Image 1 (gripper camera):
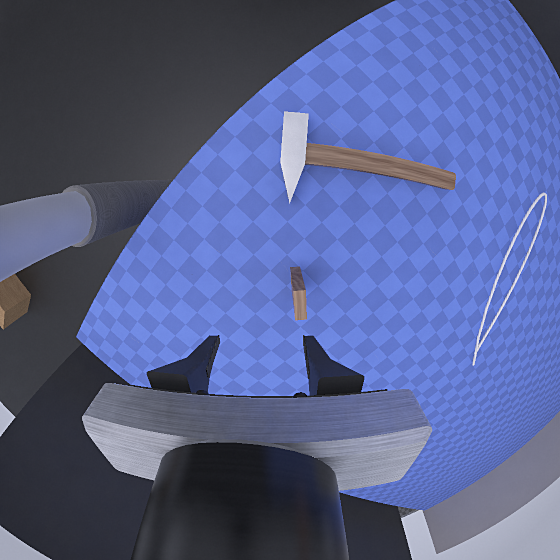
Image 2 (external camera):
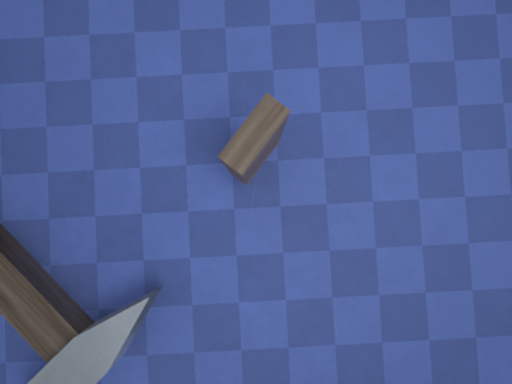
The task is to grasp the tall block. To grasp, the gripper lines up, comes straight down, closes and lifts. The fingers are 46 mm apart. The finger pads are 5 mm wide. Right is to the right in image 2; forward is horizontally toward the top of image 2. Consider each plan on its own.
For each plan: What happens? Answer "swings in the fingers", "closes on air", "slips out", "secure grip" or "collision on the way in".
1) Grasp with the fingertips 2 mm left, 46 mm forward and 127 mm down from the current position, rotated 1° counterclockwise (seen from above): secure grip
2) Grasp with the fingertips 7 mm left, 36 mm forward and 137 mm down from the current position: secure grip
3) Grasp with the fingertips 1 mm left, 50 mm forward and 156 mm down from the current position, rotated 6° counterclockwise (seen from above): secure grip
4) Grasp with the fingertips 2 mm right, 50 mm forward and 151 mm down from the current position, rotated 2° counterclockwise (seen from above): secure grip
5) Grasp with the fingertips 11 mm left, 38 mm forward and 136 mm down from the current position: secure grip
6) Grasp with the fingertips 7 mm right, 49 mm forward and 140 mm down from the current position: secure grip
